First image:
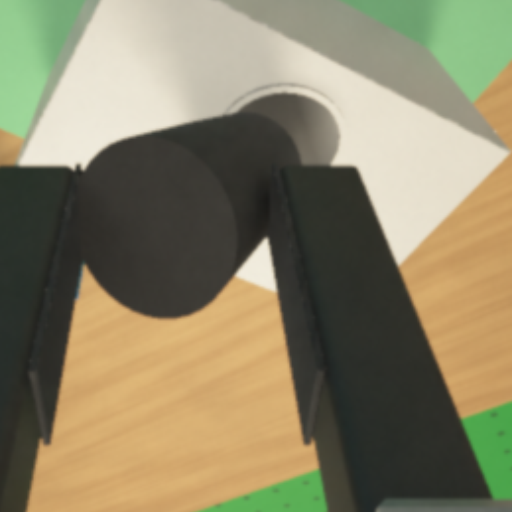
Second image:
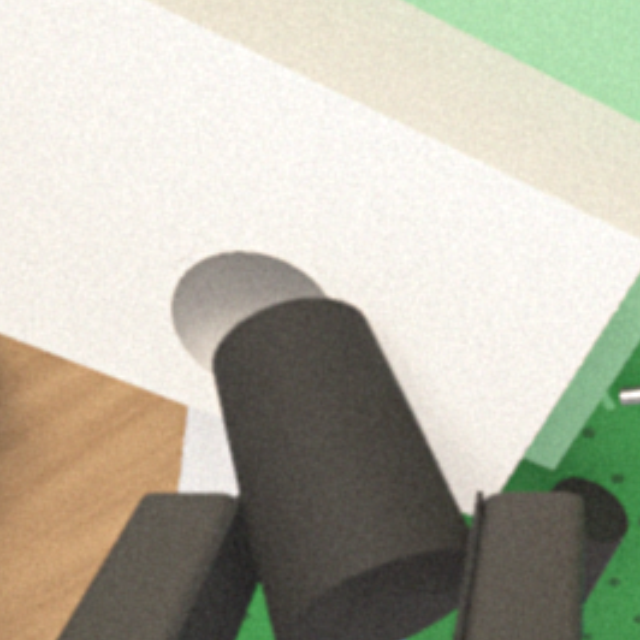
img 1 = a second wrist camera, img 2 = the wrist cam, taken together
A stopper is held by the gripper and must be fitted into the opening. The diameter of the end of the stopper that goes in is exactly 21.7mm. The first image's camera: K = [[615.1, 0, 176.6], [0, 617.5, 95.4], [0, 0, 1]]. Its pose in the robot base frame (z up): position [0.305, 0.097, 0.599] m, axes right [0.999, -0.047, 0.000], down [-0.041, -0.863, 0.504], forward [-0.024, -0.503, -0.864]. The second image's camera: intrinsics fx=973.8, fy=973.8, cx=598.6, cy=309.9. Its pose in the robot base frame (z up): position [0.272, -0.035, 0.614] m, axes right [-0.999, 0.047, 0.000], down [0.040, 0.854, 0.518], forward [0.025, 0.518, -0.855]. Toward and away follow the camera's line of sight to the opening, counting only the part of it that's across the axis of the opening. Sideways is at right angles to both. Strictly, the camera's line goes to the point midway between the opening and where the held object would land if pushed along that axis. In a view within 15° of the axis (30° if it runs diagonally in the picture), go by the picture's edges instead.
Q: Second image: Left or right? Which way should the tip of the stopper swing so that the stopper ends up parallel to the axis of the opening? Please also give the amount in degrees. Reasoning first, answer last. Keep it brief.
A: Tip at [293, 350]
30 mm back along its center line: [367, 557]
If it were straight, that would be at [212, 517]
The difference has a component of 162.7 px right
At about 9.69 px/mm, that's 162.7 / 9.69 = 16.8 mm
Its rear end leans asin(16.8 / 30) = 34° that way, so its tip points left
=> Right, 34°
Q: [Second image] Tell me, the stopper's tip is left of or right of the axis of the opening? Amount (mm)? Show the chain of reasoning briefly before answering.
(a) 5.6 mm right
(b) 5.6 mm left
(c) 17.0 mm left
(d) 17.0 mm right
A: Tip at [293, 350], opening at [256, 324]
Gap along the axis ≈ 6.7 mm
Pushed straight in, it lands at [307, 322]
Its miss has a component of 44.3 px right
Scale that way ≈ 7.9 px/mm
Offset = 44.3 / 7.9 = 5.6 mm
=> a
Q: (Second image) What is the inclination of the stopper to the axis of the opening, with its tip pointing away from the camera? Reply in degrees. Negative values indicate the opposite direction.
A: -6
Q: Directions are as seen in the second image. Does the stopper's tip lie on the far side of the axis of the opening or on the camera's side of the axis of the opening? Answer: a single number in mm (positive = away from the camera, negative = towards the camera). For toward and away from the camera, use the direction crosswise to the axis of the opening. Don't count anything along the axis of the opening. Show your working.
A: The second image: tip at [293, 350], opening at [256, 324]
The first image: tip at [246, 167], opening at [280, 144]
Let g be the gap along the axis, d the offset away from the second image's camera, and s the offset to the right in the second image
s ≈ 5.6 mm
In the second image it looks 0.7 mm out along the axis: 0.6 g + 0.8 d - 0.03 s = 0.7
In the first image it looks 2.6 mm out along the axis: 0.59 g - 0.54 d - 0.6 s = 2.6
Solving: g = 6.6 mm, d = -3.8 mm
=> -3.8
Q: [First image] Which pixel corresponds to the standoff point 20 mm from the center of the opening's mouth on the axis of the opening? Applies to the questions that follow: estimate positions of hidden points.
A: [298, 217]
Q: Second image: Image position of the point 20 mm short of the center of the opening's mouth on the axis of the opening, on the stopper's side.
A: [203, 417]
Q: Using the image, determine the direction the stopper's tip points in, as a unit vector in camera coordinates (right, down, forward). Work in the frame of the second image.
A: [-0.43, -0.74, 0.52]
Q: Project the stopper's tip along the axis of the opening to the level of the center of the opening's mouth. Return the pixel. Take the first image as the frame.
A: [243, 145]
